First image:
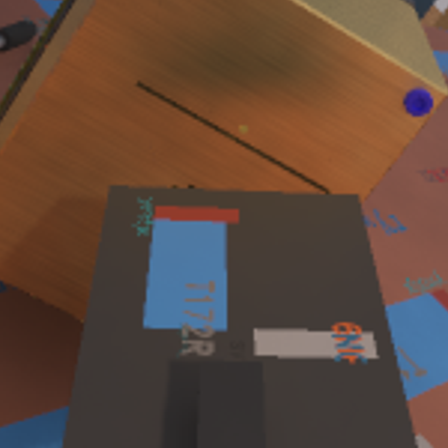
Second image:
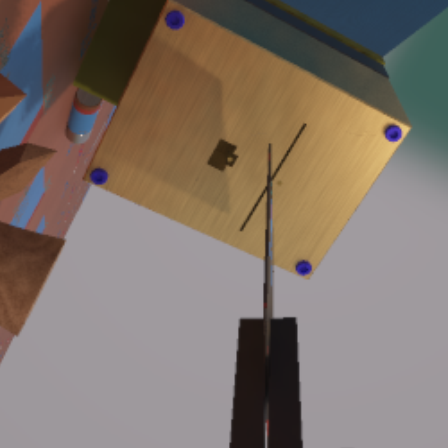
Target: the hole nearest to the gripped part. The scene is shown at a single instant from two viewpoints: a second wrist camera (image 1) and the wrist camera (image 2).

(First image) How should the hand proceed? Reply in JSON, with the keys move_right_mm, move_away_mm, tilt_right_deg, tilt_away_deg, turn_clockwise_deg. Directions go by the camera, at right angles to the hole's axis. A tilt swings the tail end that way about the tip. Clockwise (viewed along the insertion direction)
{"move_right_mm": 0.1, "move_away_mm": -0.1, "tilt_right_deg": -1, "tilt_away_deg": 0, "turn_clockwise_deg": 29}
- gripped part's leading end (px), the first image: (235, 191)
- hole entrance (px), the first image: (236, 139)
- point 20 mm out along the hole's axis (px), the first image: (235, 181)
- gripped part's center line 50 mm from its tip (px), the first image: (239, 336)
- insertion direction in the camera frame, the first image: [-0.03, -0.41, 0.91]
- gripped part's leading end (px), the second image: (271, 210)
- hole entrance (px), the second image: (271, 179)
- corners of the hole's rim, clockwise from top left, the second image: (302, 125), (305, 126), (243, 229), (240, 228)
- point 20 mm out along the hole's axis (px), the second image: (271, 204)
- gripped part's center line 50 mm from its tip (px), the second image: (269, 299)
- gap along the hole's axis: 24 mm
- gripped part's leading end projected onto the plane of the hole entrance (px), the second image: (271, 179)
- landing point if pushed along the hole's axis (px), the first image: (235, 139)
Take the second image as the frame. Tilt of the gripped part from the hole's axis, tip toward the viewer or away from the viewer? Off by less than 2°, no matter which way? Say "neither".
neither
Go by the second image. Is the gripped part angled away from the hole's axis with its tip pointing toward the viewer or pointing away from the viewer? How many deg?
toward, 1.1°
